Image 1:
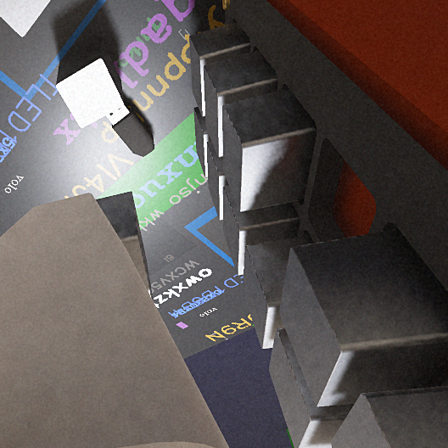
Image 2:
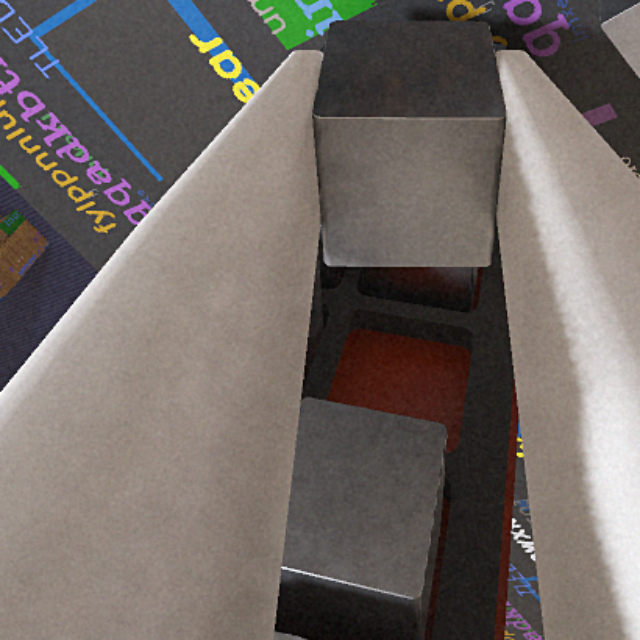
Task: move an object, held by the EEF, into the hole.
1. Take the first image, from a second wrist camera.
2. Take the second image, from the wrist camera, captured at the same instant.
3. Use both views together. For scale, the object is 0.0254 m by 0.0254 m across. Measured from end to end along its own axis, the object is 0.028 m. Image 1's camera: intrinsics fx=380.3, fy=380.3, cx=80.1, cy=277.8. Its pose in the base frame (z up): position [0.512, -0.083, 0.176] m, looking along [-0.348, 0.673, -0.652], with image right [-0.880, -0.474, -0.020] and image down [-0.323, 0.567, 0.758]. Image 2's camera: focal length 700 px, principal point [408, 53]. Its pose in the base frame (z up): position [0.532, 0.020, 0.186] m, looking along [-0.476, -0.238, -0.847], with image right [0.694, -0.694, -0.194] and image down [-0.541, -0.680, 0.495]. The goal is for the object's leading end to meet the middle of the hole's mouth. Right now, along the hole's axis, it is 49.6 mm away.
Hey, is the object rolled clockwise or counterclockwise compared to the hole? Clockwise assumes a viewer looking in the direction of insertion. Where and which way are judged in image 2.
Counterclockwise
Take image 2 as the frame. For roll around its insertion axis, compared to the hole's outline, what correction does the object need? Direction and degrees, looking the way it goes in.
Clockwise 11°
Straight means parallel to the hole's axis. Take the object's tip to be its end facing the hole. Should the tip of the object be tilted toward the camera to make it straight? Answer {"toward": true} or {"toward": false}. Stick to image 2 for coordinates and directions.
{"toward": true}
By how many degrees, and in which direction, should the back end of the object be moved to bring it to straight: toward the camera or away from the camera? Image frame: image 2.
2°, away from the camera
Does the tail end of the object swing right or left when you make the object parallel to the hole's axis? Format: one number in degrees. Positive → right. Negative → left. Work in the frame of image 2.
0
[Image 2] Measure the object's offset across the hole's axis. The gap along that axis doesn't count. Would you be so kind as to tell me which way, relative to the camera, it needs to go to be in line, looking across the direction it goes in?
Away from the camera
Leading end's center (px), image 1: [143, 250]
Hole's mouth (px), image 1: [335, 211]
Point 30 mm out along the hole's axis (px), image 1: [214, 234]
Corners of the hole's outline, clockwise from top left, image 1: [324, 133], [379, 204], [347, 288], [306, 217]
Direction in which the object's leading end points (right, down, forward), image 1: [0.96, -0.19, -0.20]
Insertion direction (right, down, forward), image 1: [0.96, -0.17, -0.22]
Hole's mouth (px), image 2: [397, 374]
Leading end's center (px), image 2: [408, 206]
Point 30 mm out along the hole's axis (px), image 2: [398, 271]
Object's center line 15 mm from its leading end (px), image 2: [408, 135]
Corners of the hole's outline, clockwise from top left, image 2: [349, 307], [474, 328], [457, 456], [309, 426]
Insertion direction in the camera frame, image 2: [-0.01, 0.86, 0.51]
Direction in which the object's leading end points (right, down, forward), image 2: [-0.01, 0.85, 0.53]
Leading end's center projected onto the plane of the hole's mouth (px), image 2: [405, 391]
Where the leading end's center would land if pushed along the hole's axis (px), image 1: [343, 213]
